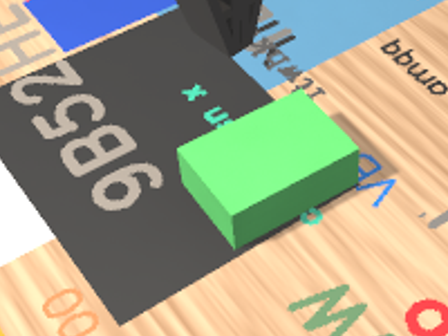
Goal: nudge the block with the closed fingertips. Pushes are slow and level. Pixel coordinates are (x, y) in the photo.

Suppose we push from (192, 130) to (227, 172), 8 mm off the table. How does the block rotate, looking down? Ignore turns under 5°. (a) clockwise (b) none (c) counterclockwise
c
